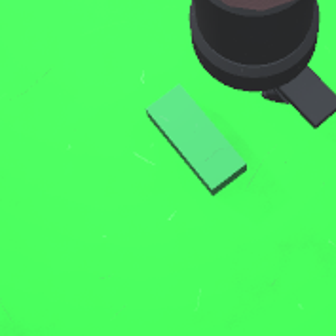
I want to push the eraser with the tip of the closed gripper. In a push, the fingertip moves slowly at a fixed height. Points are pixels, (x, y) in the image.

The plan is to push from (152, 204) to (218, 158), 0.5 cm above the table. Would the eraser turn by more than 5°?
Yes.
